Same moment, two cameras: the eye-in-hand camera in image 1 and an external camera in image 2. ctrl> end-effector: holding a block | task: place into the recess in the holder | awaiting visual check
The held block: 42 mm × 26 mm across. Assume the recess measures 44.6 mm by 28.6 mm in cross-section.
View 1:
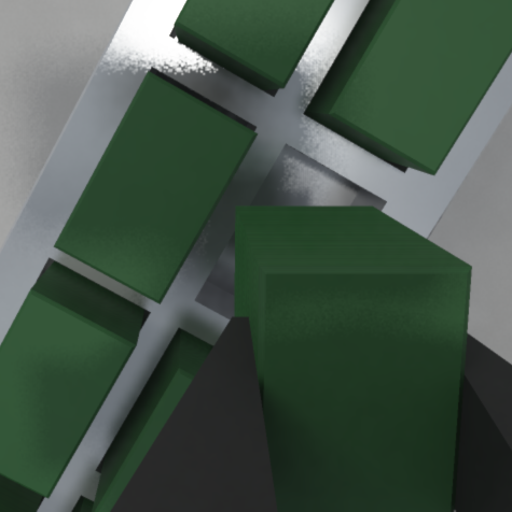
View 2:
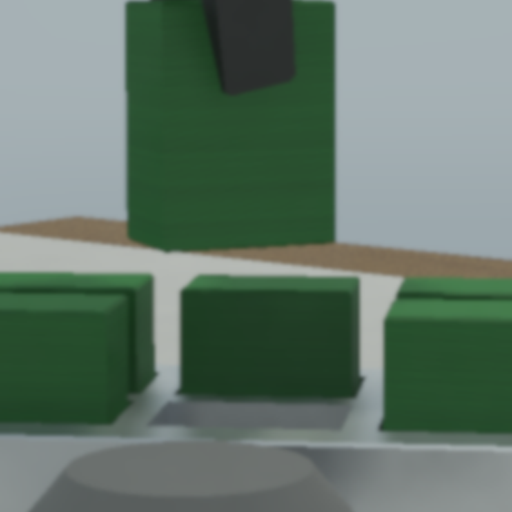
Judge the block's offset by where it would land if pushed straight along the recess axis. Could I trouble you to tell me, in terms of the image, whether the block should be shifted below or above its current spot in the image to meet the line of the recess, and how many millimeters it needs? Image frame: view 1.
Above, 4.0 mm

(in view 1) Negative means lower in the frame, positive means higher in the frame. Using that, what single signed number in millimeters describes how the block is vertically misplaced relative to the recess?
-4.0 mm

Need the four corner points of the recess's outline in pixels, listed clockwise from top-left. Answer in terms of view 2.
[167, 401], [353, 405], [341, 430], [145, 425]

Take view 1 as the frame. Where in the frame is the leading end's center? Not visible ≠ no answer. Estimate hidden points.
[300, 311]

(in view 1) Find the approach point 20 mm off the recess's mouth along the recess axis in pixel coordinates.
[300, 269]

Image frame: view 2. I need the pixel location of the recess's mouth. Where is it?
[251, 415]

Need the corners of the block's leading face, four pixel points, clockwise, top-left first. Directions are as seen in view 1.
[239, 209], [366, 209], [358, 407], [236, 407]

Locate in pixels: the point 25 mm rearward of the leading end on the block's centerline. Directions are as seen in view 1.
[320, 351]

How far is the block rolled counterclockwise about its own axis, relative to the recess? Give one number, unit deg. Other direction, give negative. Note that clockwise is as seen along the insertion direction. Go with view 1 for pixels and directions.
+29

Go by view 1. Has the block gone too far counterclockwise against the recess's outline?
Yes

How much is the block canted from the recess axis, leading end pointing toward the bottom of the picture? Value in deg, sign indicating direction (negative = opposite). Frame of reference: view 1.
0

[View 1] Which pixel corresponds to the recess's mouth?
[289, 251]

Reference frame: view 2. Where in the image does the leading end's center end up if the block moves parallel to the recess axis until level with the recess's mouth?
[231, 414]

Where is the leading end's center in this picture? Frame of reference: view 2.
[230, 242]

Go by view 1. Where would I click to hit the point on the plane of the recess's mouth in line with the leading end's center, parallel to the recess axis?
[278, 267]

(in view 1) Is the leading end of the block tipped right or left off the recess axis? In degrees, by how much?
0°

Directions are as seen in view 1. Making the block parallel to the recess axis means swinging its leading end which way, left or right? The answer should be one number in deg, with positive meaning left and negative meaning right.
0

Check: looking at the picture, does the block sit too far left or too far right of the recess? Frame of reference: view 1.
Too far left

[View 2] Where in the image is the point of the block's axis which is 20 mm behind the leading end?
[230, 156]

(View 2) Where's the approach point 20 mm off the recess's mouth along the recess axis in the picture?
[251, 330]
